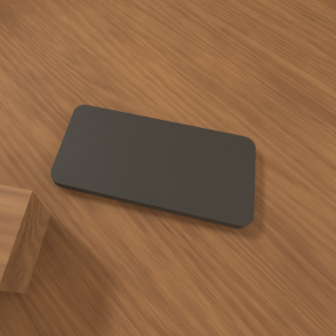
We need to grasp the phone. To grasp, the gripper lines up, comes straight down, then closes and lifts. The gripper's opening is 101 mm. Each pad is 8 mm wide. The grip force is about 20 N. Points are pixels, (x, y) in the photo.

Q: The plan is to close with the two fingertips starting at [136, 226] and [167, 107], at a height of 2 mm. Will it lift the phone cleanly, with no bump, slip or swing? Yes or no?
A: Yes
